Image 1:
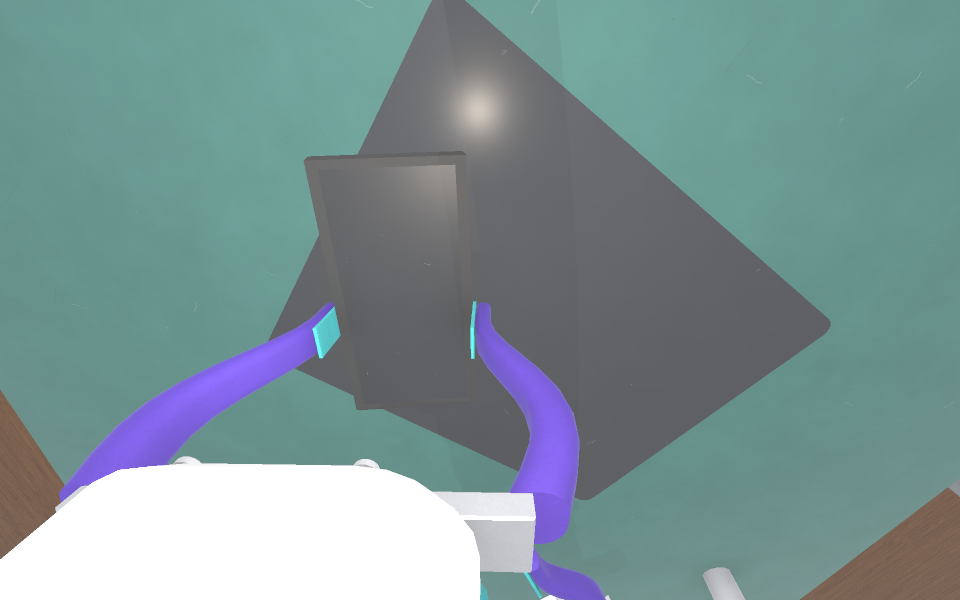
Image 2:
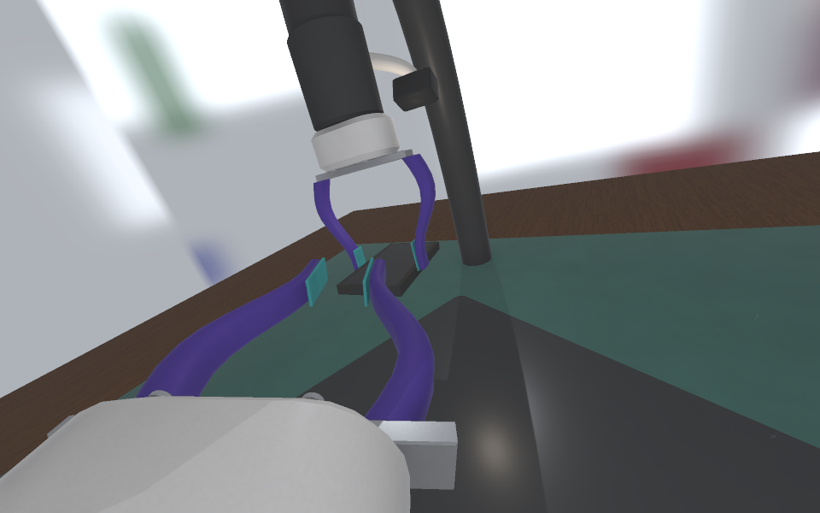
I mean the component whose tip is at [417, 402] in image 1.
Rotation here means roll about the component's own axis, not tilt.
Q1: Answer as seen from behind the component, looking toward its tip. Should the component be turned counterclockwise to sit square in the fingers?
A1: No
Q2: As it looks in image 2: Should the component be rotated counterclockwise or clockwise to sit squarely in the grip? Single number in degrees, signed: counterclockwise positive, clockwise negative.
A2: 5
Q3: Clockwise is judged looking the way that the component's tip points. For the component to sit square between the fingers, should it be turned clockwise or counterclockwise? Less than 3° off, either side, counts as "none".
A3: Clockwise
